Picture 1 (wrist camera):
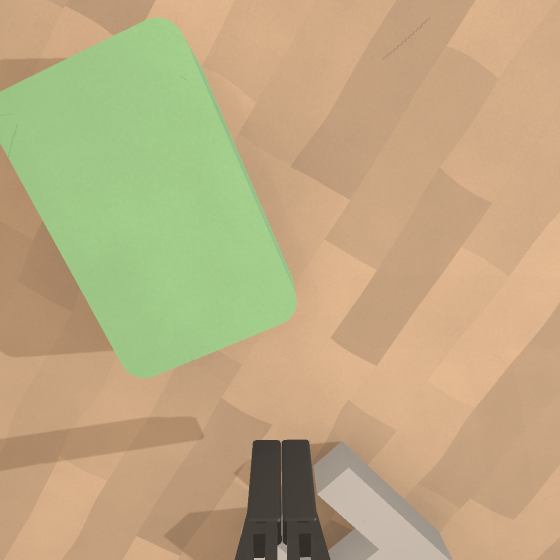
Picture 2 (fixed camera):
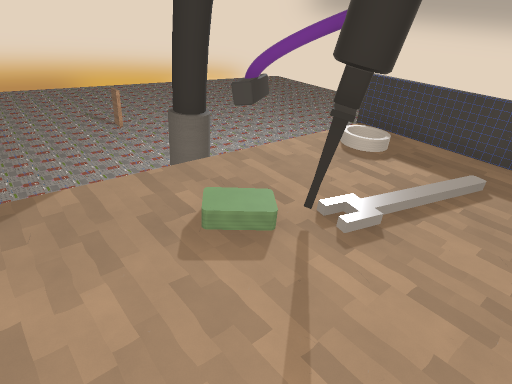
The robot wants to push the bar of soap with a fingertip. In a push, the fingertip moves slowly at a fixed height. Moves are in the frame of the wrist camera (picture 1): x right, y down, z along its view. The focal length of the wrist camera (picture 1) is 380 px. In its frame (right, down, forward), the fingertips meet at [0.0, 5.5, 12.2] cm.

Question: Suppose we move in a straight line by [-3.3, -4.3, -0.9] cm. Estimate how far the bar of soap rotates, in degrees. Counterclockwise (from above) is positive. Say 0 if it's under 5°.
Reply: -12

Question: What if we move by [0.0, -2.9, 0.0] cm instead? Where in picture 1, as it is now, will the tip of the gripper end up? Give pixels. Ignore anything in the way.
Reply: [281, 360]
